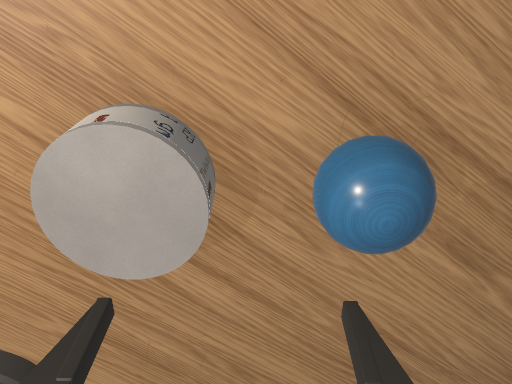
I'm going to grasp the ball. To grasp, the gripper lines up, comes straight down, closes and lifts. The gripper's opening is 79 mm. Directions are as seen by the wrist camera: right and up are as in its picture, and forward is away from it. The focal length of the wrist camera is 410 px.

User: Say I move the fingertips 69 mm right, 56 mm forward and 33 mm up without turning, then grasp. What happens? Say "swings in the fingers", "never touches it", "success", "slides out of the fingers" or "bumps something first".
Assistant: success

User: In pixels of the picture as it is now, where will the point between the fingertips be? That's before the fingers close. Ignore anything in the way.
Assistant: (378, 206)

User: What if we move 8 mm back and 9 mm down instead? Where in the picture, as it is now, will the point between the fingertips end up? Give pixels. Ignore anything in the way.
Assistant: (225, 341)

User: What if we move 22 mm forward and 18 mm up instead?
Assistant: (231, 247)
